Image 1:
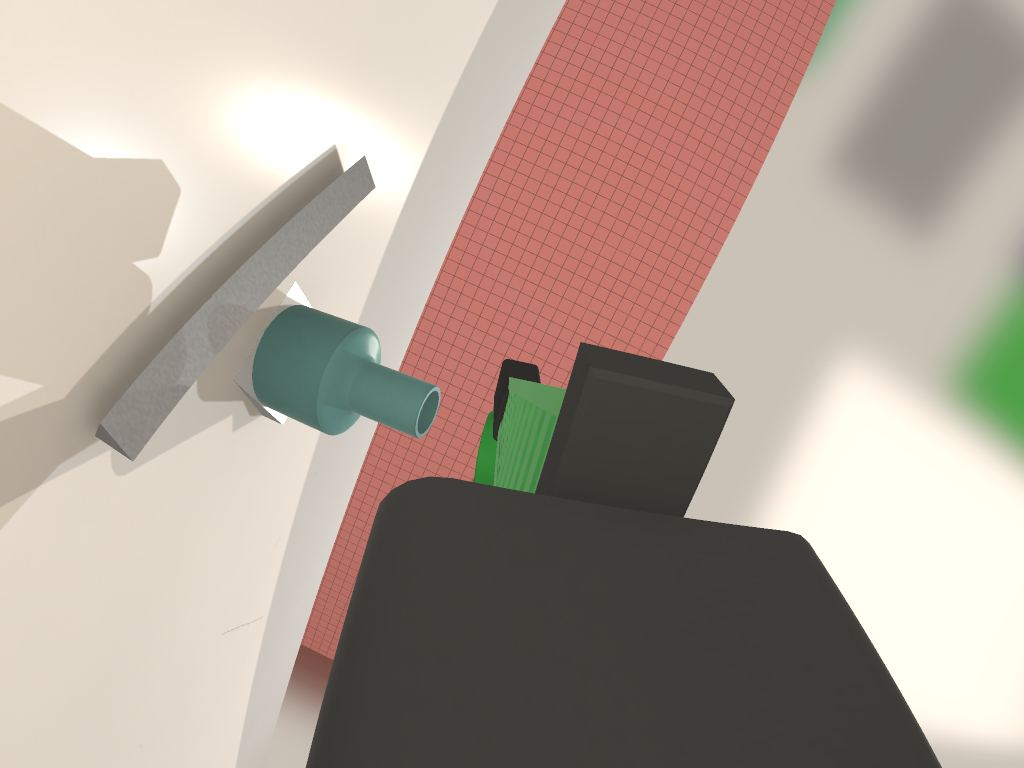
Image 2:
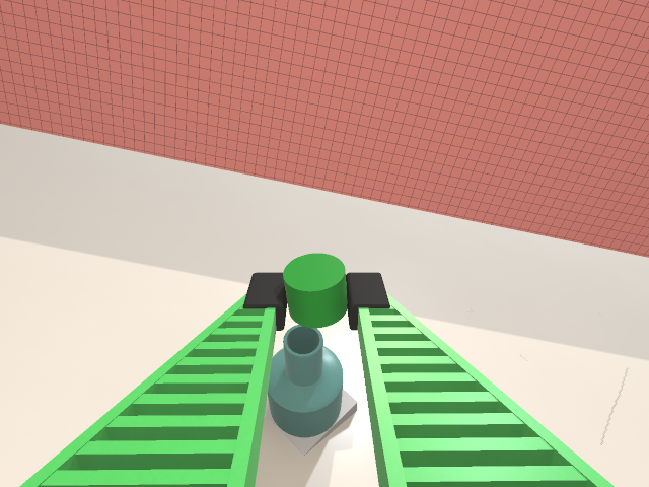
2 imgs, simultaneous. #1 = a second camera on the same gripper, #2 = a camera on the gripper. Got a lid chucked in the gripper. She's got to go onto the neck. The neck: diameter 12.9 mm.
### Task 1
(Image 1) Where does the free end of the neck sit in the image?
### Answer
(428, 412)
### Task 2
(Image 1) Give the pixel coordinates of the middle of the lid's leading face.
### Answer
(483, 448)
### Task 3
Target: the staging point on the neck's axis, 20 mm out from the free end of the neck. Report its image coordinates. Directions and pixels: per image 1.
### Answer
(509, 443)
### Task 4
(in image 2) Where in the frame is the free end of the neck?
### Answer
(303, 339)
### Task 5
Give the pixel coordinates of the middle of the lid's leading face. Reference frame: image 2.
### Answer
(318, 307)
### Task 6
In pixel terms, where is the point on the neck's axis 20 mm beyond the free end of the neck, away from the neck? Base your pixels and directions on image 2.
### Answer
(301, 299)
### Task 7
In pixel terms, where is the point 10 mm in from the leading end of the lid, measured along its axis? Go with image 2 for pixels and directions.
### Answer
(315, 281)
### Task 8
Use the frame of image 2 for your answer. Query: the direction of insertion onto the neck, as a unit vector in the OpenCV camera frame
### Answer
[-0.01, 0.73, 0.69]
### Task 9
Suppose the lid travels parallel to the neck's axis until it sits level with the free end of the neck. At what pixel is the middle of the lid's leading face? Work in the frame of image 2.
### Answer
(318, 334)
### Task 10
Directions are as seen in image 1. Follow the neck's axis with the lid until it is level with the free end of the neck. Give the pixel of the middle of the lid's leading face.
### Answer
(428, 427)
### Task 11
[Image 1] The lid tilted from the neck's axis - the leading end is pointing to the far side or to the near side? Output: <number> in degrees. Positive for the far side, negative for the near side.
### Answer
-6
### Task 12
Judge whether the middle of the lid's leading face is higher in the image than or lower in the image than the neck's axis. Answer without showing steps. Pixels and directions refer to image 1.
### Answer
lower
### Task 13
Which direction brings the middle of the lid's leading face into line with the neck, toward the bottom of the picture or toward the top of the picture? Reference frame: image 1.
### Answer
up
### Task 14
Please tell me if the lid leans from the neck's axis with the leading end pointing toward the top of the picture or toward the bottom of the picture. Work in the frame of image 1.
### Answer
down
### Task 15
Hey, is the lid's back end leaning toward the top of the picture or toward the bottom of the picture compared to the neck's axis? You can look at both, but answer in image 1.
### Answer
up
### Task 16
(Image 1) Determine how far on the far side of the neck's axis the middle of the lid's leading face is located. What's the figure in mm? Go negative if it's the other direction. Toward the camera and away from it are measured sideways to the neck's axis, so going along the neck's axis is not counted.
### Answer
4.0
